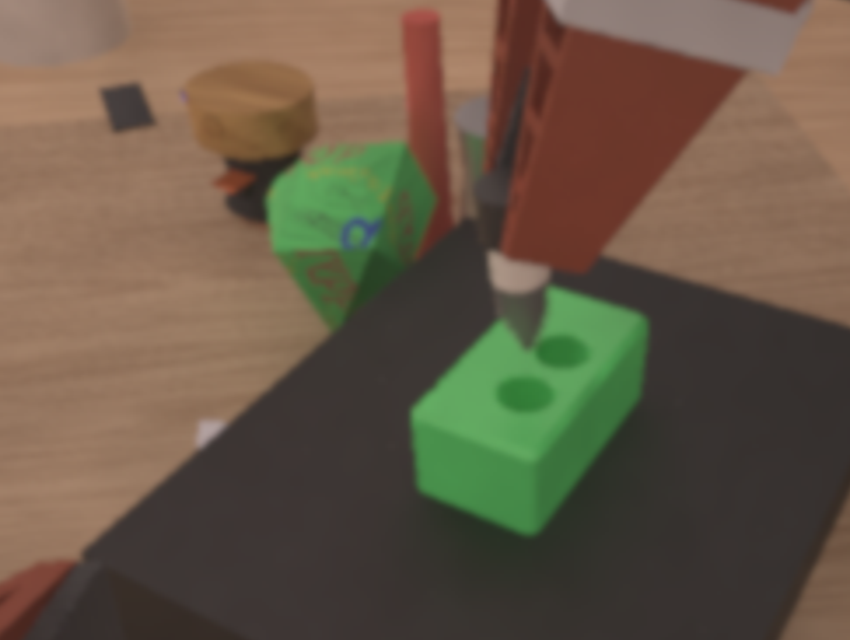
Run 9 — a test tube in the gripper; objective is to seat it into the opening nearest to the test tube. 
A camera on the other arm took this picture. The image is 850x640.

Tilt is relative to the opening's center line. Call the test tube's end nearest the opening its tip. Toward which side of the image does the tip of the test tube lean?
Right

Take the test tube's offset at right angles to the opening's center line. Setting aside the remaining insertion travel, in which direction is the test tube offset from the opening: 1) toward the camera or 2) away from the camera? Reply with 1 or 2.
2
